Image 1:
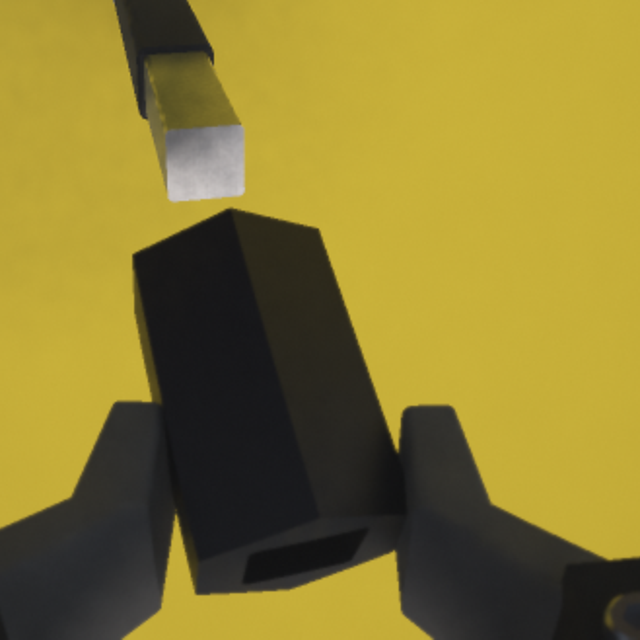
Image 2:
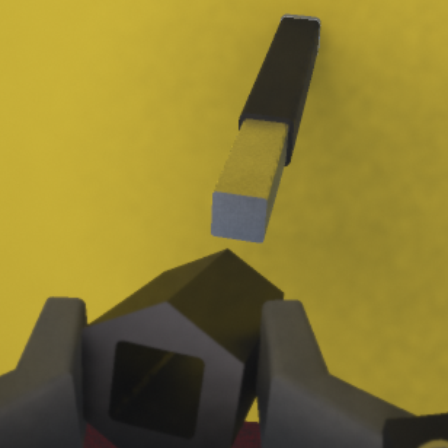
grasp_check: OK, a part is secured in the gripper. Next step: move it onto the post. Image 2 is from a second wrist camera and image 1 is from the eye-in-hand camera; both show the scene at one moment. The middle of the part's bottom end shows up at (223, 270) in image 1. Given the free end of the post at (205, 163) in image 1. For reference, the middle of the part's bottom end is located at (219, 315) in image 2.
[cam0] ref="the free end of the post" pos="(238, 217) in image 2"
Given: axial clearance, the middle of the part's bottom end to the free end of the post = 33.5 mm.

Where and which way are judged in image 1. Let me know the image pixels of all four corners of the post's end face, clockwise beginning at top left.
(165, 130), (244, 124), (244, 195), (168, 202)
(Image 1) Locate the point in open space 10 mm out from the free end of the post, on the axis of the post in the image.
(215, 190)
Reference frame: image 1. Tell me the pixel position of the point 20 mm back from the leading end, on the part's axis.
(260, 407)
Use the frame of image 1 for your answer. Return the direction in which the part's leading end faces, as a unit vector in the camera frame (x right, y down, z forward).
[-0.26, -0.69, 0.68]
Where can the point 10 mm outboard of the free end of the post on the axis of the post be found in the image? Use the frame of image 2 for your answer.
(229, 242)
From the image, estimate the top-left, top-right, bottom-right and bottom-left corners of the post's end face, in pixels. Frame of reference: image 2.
(212, 190), (267, 198), (263, 243), (210, 235)
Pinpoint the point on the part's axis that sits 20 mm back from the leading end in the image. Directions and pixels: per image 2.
(191, 348)
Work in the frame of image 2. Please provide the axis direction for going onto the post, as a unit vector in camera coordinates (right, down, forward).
[0.25, -0.35, 0.90]
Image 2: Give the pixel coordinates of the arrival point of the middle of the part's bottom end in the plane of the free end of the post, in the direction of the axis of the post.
(250, 220)
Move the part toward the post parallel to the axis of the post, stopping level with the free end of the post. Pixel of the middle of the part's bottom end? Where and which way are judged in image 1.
(188, 163)
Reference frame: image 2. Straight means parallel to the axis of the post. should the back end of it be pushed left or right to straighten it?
right
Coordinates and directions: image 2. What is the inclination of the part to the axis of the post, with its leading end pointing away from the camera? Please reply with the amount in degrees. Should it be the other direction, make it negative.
24
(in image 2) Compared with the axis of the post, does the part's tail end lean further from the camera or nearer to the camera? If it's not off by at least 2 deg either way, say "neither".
Nearer
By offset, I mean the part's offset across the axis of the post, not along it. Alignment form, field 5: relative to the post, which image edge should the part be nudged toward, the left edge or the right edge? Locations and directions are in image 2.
Left edge
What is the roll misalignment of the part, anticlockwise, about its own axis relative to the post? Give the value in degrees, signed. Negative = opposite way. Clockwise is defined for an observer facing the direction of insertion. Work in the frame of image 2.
1
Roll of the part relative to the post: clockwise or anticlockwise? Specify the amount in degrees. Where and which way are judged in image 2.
1 deg anticlockwise
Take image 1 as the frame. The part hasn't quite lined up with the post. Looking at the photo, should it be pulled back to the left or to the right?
It should be pulled back to the right.
